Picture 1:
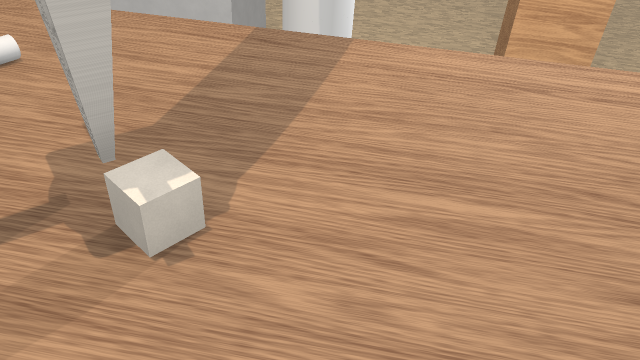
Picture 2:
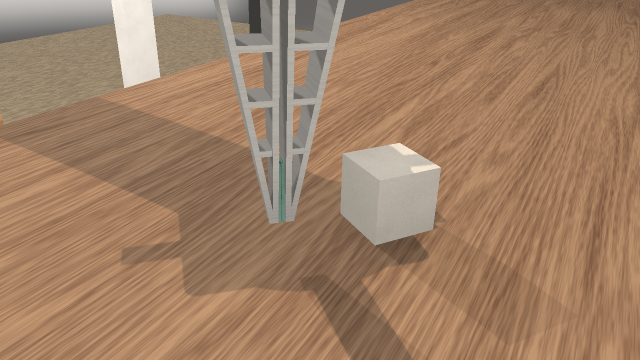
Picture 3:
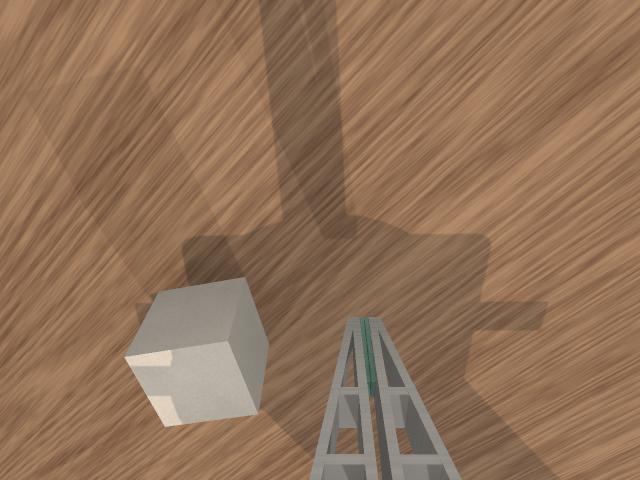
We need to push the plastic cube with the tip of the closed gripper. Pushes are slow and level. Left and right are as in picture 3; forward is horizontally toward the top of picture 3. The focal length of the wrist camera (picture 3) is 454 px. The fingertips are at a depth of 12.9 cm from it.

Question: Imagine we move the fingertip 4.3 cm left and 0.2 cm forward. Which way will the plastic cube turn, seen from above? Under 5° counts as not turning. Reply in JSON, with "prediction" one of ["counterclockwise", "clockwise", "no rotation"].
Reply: {"prediction": "counterclockwise"}

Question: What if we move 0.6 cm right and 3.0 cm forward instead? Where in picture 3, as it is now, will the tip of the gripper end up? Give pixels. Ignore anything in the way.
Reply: (394, 232)

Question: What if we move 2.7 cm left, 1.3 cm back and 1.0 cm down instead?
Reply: (275, 334)
